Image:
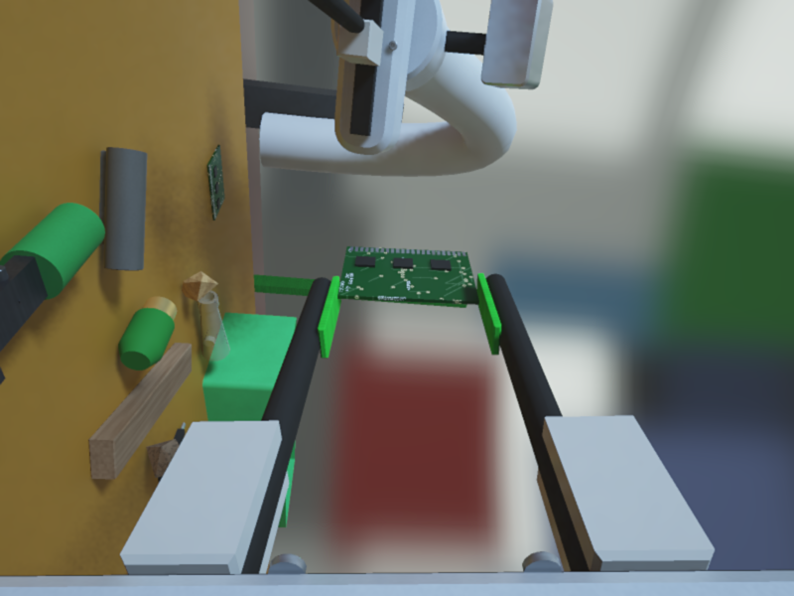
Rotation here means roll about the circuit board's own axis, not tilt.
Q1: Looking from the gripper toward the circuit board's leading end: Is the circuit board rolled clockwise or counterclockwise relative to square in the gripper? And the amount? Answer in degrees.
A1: 4° clockwise
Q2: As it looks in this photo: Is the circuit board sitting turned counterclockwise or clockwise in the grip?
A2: clockwise
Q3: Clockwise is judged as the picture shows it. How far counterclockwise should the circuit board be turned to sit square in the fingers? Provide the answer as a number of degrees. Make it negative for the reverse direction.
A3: 4
